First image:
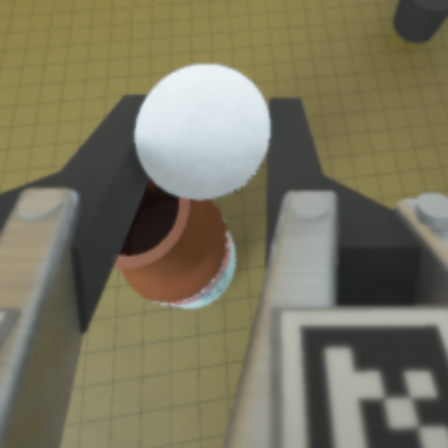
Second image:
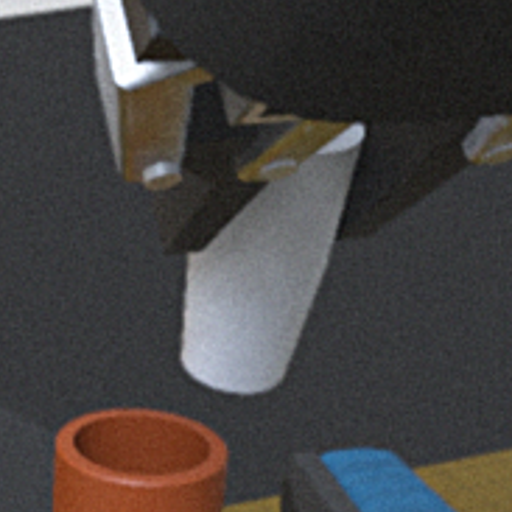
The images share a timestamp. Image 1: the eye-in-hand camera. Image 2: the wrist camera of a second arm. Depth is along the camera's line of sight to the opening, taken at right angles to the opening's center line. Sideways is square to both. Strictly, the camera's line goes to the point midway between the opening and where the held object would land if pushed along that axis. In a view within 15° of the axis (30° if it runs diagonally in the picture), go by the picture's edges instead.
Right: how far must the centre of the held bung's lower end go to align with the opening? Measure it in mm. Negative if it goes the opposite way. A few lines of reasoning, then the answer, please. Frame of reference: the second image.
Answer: Tip at x=232, y=364, opening at x=141, y=444
Gap along the axis ≈ 6.0 mm
Pushed straight in, it lands at x=229, y=398
Its miss has a component of 83.9 px right
Scale that way ≈ 6.7 px/mm
Offset = 83.9 / 6.7 = 12.5 mm
So: -12.5
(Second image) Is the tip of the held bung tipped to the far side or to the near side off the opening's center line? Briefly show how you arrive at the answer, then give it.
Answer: If it were straight, the held bung would be seen about 67° from end-on
It's seen about 58° from end-on
Its tail end leans 67 - 58 = 9° to the near side, so its tip points to the far side
So: far side
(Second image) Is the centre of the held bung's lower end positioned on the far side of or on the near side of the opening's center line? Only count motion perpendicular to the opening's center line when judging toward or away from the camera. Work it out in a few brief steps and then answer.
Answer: The second image: tip at x=232, y=364, opening at x=141, y=444
The first image: tip at x=222, y=152, opening at x=135, y=208
Let g be the gap along the axis, d the offset away from the second image's camera, and s the offset to the right in the second image
s ≈ 12.5 mm
In the second image it looks 13.6 mm out along the axis: 0.9 g + 0.44 d - 0.01 s = 13.6
In the first image it looks -21.2 mm across the axis (down is positive): -0.98 d - 0.18 s = -21.2
Solving: g = 5.8 mm, d = 19.3 mm
So: far side
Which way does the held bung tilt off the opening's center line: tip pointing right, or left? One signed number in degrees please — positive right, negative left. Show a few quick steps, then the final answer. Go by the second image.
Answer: Tip at x=232, y=364
30 mm back along its center line: x=270, y=193
If it were straight, that would be at x=250, y=178
The difference has a component of 20.0 px right
At about 7.06 px/mm, that's 20.0 / 7.06 = 2.8 mm
Its tail end leans asin(2.8 / 30) = 5° that way, so its tip points left
So: -5
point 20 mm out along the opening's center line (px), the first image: x=113, y=189
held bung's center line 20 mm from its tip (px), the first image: x=215, y=143
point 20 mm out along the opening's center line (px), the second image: x=149, y=318
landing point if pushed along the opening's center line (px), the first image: x=224, y=159
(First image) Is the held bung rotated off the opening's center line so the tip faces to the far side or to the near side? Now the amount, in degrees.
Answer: 10° to the far side
